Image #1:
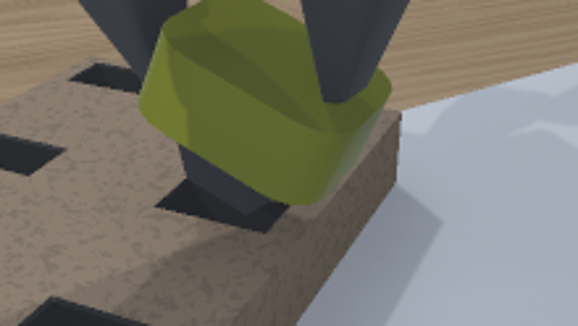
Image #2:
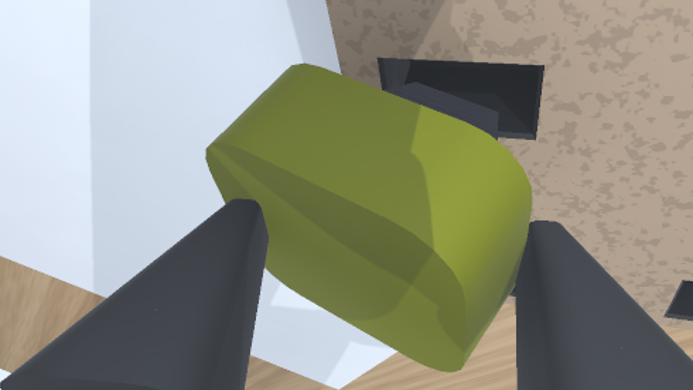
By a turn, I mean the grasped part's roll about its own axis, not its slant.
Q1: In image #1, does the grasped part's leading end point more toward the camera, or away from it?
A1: Away
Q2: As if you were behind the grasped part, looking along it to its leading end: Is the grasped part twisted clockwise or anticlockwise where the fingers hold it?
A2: Anticlockwise
